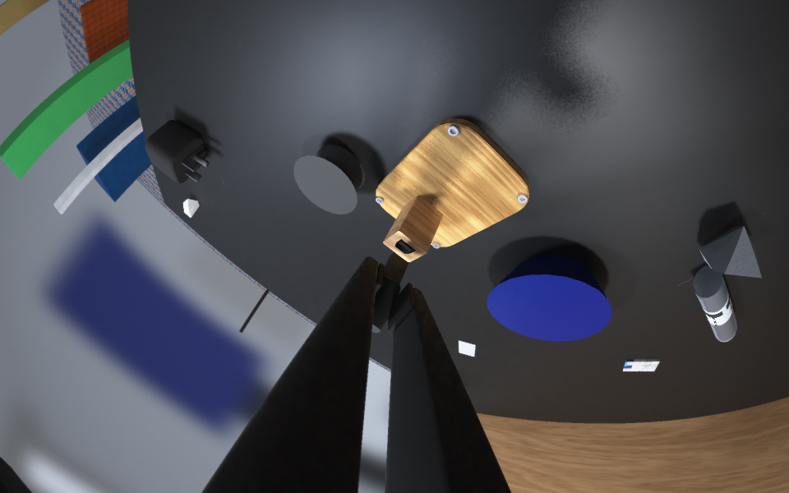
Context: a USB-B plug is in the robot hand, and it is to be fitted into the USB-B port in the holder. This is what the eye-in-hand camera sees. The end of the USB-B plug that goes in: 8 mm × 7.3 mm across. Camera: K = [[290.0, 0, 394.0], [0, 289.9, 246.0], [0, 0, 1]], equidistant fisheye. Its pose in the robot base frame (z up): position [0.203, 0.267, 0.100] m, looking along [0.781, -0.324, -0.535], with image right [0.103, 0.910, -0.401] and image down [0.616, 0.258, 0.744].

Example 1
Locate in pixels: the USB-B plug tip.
(397, 260)
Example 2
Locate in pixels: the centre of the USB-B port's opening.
(404, 247)
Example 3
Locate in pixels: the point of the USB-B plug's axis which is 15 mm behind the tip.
(384, 289)
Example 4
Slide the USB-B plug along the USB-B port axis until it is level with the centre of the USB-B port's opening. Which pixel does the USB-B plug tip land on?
(404, 247)
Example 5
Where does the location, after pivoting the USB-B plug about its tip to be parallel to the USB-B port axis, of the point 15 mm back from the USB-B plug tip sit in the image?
(383, 288)
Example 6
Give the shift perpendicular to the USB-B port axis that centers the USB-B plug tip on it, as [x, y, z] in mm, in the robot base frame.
[0.0, 0.0, 0.0]
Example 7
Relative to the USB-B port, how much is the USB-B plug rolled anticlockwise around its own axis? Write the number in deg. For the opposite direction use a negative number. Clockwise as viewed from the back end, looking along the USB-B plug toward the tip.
+5
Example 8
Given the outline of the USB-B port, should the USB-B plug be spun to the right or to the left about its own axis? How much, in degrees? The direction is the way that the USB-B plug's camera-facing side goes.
5° right
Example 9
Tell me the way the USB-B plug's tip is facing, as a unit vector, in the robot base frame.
[-0.01, -0.04, -1.00]
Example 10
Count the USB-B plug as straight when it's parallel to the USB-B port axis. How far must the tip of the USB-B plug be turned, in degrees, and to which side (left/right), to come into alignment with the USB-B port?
2 degrees, right
